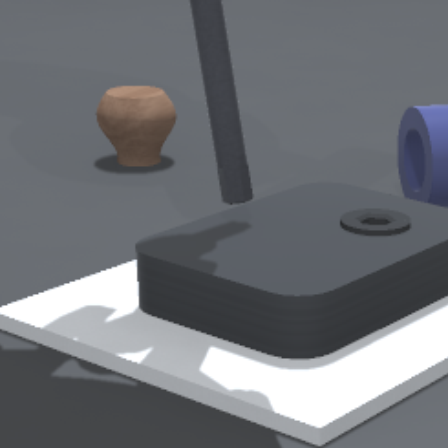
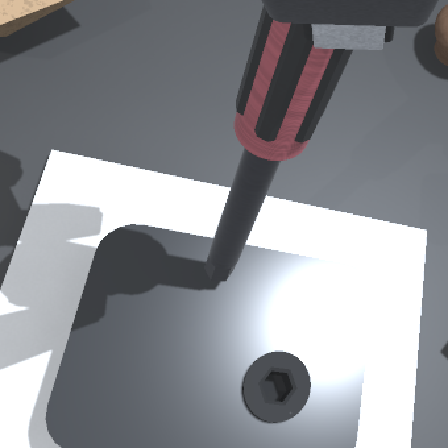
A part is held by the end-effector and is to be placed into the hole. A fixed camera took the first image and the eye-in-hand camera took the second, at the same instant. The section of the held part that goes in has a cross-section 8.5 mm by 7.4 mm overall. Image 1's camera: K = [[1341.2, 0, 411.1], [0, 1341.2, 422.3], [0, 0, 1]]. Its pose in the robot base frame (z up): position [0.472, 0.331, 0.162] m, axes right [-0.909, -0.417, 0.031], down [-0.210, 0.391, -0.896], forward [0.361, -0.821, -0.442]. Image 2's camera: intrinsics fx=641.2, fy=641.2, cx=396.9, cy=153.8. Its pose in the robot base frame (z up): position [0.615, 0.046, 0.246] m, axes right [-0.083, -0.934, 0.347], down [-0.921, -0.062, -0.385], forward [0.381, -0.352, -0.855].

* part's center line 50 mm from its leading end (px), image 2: (251, 183)
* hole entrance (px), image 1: (375, 219)
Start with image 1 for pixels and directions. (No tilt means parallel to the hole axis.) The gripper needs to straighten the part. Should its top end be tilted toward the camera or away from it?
toward
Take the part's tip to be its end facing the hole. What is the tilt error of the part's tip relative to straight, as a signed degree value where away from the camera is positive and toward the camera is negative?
-7°
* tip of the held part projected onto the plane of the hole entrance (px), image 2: (217, 273)
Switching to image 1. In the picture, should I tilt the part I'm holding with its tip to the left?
Yes
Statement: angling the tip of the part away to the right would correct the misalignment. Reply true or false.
false
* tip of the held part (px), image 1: (238, 201)
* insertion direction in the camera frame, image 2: [-0.35, 0.39, 0.85]
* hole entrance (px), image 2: (277, 386)
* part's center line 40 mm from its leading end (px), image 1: (213, 51)
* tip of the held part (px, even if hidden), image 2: (218, 269)
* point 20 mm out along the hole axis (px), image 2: (292, 380)
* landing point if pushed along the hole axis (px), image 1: (238, 217)
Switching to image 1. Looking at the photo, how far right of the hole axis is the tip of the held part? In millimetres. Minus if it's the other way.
-38
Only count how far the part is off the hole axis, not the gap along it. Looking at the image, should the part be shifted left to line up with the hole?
No
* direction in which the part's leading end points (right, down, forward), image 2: [-0.37, 0.54, 0.76]
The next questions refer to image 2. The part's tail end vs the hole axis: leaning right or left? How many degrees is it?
right, 1°
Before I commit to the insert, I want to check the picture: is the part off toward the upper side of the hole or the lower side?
It's off toward the upper side in the picture.
